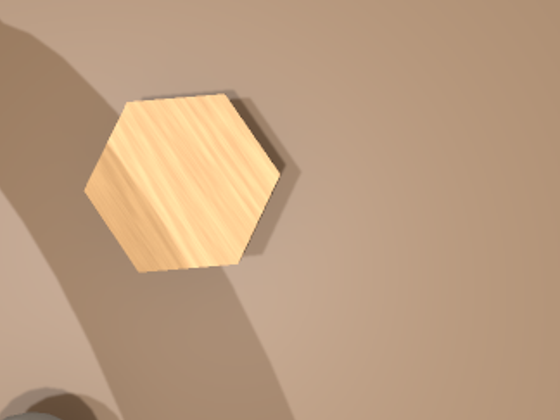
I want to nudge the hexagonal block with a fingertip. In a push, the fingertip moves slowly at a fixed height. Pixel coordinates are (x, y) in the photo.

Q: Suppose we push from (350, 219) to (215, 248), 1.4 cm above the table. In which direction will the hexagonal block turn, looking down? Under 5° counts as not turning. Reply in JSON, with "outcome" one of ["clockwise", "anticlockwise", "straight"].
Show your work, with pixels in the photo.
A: In the photo, it goes mostly left.
The center of mass is at (187, 182).
The push's line passes below the center of mass.
Pushing left, below the center of mass, turns it clockwise.
Answer: {"outcome": "clockwise"}
